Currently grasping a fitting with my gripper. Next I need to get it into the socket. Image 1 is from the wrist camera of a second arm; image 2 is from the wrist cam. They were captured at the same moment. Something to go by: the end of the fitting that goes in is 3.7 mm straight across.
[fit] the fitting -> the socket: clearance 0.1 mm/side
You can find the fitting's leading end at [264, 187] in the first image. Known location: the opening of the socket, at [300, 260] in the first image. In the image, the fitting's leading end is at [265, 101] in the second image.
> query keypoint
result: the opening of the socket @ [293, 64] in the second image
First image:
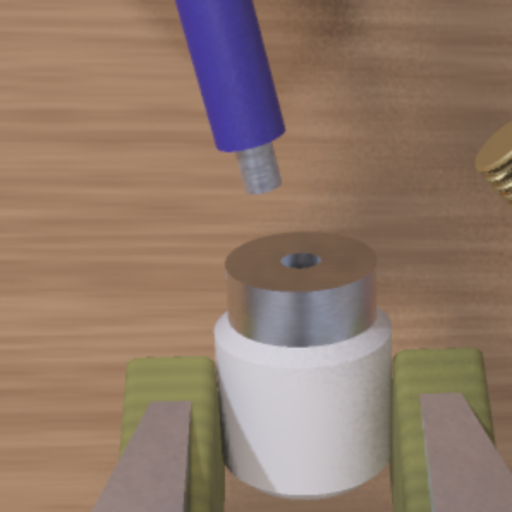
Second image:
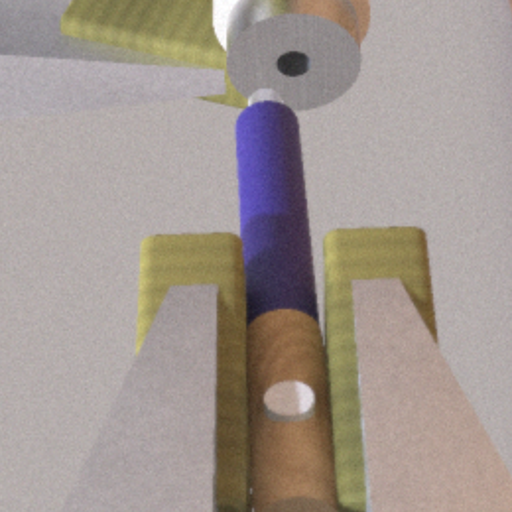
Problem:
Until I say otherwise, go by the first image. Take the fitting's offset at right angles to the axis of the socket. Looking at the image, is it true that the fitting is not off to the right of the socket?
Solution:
Yes
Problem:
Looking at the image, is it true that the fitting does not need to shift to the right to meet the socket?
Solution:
No
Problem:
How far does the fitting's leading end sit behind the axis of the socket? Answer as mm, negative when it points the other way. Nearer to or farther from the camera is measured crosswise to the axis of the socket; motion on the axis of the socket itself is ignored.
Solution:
-3.3
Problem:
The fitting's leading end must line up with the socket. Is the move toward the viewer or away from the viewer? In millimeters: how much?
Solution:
3.3 mm away
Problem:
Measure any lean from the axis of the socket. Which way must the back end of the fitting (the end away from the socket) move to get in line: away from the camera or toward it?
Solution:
Toward it
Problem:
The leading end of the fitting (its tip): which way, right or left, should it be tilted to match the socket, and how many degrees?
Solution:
Left, 12°
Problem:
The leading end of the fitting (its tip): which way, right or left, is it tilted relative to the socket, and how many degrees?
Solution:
Right, 12°
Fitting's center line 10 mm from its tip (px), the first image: [237, 88]
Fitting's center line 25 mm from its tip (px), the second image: [275, 241]
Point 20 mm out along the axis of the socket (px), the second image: [299, 194]
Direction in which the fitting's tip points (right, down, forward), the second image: [-0.02, -0.63, 0.78]
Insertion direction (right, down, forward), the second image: [0.00, -0.78, 0.63]
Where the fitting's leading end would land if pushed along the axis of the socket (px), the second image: [263, 43]
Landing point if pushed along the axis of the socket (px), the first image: [267, 275]
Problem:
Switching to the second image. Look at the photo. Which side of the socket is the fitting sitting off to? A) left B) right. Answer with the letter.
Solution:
A
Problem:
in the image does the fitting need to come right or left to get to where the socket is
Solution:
right
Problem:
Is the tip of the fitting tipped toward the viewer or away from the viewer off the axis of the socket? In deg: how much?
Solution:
12° away
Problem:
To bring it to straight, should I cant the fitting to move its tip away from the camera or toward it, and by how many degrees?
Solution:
Tip toward the camera, 12°
